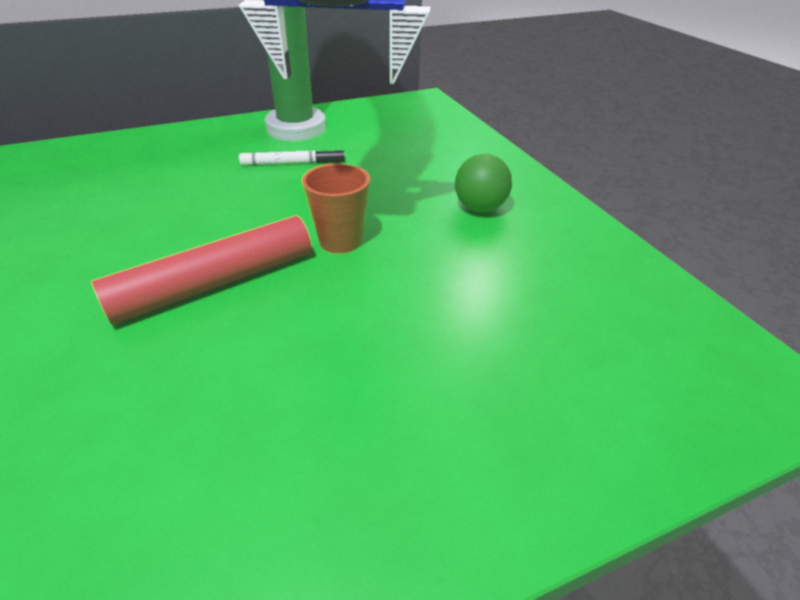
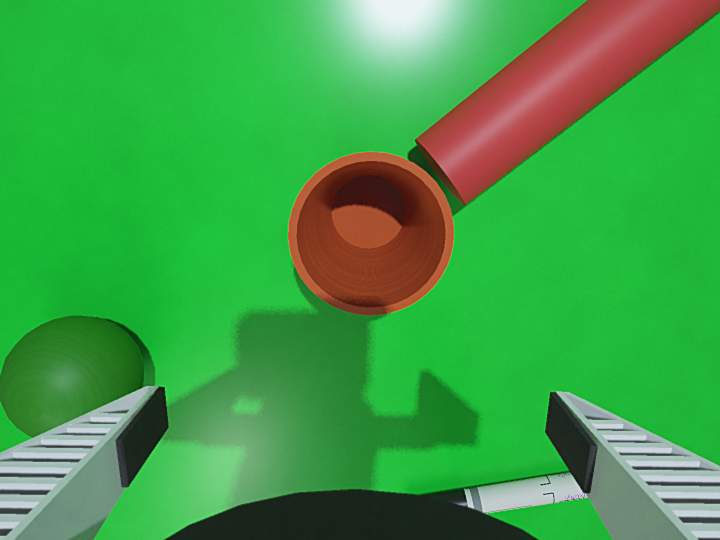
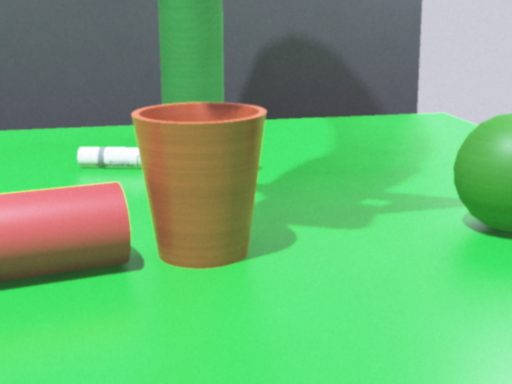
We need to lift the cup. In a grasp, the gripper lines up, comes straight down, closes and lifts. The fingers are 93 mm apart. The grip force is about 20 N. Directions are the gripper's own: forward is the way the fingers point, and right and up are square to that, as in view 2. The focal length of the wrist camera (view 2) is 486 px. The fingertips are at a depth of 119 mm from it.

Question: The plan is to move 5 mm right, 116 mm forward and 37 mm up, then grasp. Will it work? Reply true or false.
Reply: true

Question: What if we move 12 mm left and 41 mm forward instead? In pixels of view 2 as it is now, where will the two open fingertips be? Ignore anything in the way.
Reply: (180, 339) and (464, 343)

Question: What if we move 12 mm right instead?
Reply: (214, 407) and (594, 412)
